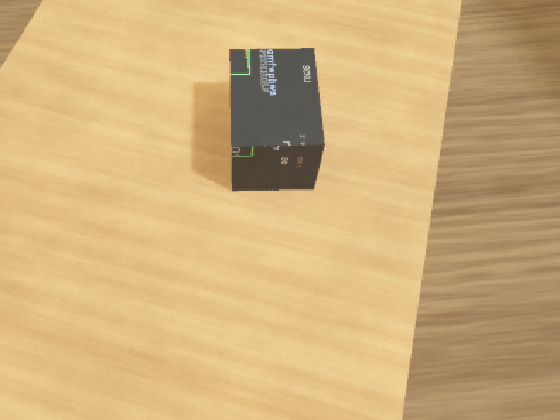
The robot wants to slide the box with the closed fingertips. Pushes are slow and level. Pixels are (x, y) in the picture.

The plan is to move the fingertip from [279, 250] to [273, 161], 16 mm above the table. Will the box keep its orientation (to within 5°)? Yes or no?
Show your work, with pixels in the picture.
In the picture, it goes mostly up.
The center of mass is at [272, 120]. Projected to the push's height, it's at [271, 128].
The push's line passes through the center of mass.
Pushing up, through the center of mass, slides it with almost no turn.
Answer: Yes
